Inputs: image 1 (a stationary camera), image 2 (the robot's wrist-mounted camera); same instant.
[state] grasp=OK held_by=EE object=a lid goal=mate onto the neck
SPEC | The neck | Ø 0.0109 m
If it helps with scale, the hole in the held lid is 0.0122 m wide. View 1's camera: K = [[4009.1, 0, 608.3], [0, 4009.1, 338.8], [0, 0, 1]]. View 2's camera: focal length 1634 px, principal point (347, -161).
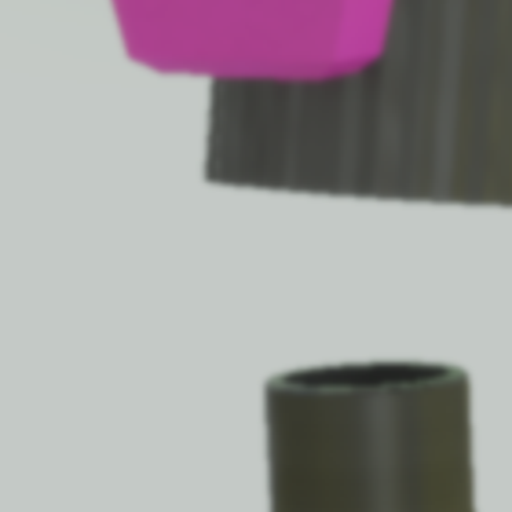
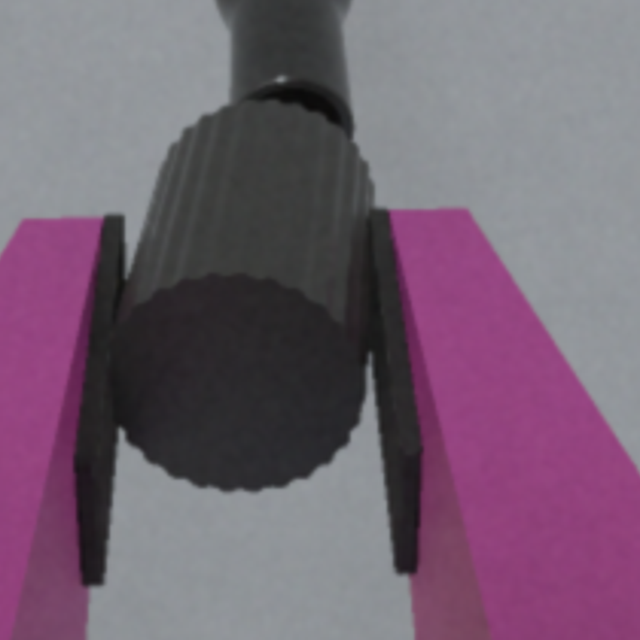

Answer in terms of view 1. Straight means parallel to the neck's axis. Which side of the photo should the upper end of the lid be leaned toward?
The left.
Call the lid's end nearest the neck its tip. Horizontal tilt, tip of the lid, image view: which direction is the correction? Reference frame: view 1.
Right
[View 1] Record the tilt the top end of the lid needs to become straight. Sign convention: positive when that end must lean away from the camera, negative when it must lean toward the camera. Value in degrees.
-4°
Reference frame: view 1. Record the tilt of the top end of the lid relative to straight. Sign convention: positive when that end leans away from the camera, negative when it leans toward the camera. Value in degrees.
4°
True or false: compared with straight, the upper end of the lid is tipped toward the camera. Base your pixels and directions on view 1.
False
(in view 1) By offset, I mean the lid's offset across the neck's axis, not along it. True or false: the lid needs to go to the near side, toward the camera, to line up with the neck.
True
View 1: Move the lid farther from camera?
No
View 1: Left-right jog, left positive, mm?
0.8 mm
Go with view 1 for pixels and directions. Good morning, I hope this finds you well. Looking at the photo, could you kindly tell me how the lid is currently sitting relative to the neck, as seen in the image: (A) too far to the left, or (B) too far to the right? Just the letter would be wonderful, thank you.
B
